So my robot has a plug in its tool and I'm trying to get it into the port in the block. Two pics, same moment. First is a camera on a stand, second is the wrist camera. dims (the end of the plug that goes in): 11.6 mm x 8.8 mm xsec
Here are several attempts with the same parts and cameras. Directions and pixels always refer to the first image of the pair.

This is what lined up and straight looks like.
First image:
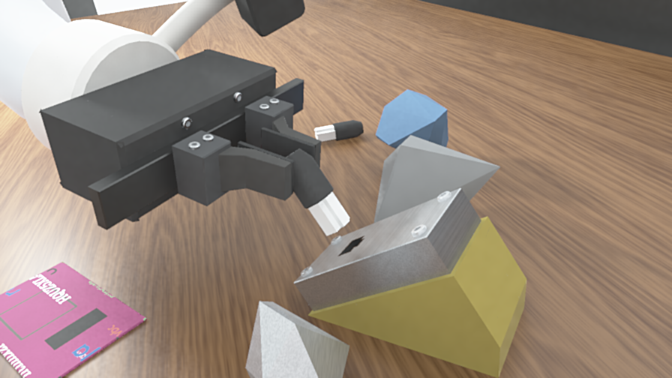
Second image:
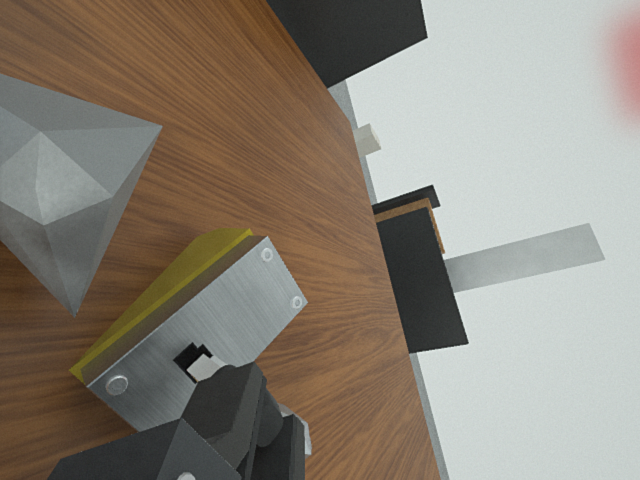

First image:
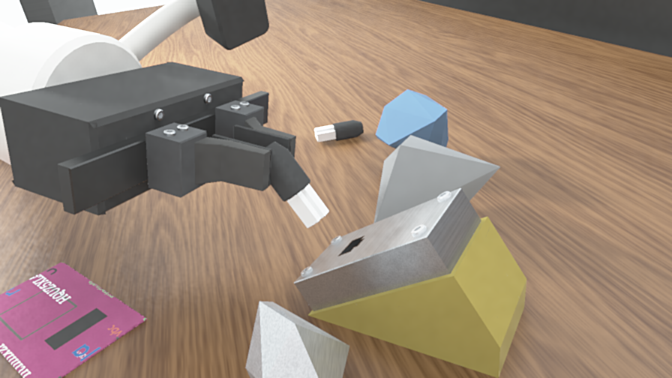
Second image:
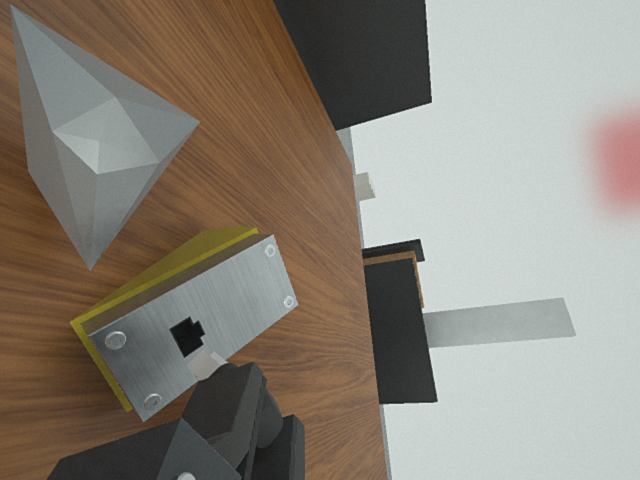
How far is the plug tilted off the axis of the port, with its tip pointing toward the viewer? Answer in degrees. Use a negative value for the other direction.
1

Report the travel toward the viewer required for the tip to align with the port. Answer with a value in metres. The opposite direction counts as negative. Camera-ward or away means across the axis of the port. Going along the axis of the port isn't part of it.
-0.0006

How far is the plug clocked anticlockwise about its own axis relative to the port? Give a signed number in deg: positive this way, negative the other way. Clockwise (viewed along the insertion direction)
11

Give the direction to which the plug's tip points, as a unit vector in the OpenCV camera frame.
[0.59, 0.80, 0.13]

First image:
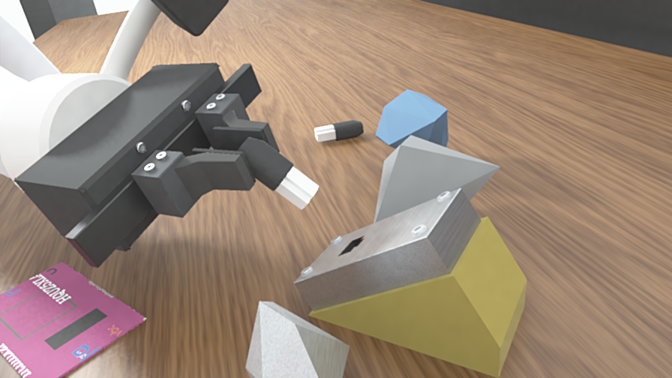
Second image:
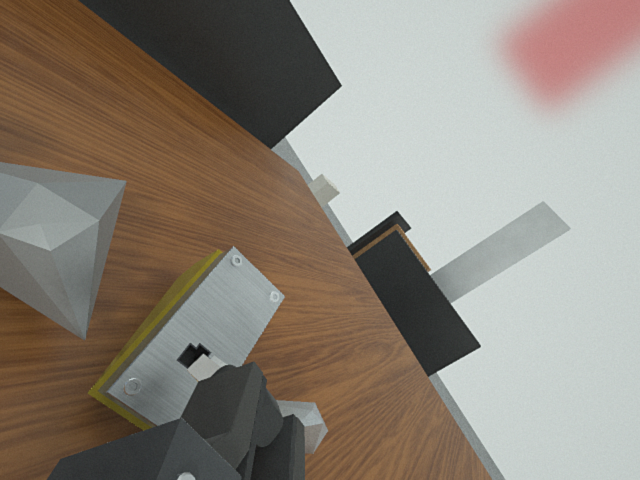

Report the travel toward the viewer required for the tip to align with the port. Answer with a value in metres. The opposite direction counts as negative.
0.0077

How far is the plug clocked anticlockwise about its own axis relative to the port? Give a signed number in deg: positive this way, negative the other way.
-6

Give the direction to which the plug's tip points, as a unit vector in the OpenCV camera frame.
[0.79, 0.60, 0.12]
